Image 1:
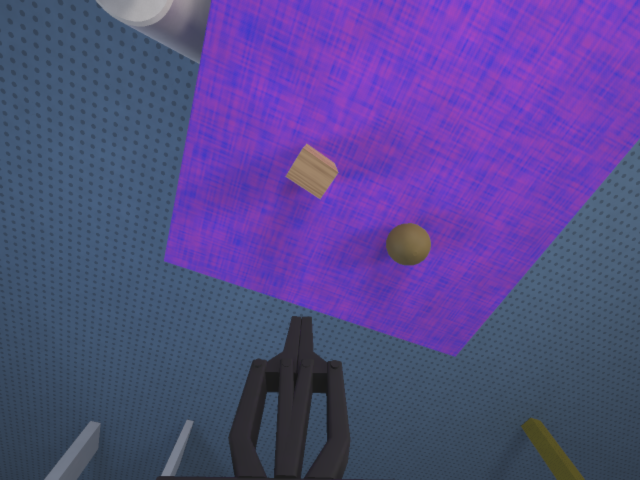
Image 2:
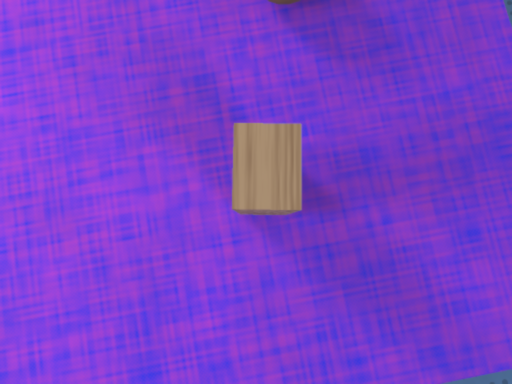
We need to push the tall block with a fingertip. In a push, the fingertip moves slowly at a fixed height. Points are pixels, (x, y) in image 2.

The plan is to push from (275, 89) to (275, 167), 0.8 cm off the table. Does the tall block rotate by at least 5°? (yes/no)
yes
